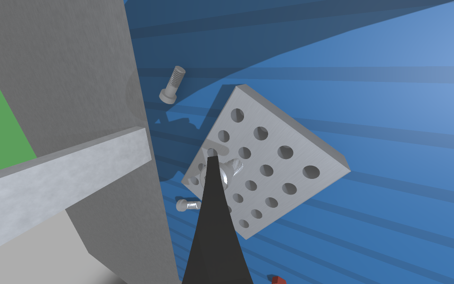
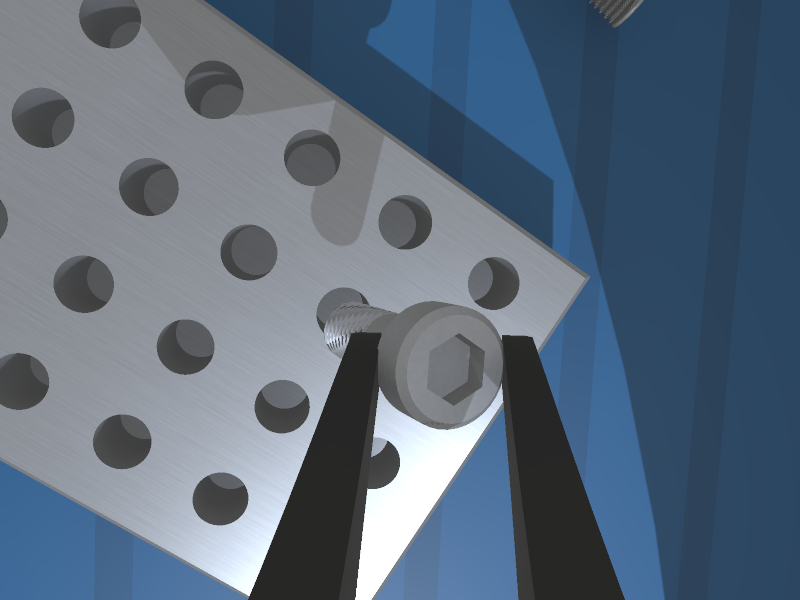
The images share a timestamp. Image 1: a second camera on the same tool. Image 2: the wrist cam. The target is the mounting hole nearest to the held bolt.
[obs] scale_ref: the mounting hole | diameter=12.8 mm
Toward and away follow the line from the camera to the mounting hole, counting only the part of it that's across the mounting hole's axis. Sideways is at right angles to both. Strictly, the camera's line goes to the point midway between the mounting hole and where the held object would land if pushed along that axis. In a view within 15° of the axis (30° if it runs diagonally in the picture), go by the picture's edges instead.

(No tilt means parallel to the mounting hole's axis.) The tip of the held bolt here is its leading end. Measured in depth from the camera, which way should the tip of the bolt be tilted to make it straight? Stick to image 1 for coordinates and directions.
Toward the camera
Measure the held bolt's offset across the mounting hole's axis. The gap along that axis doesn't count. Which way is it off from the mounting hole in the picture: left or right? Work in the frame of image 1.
Right
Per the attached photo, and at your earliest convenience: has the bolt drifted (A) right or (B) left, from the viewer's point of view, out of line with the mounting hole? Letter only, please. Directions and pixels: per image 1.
A
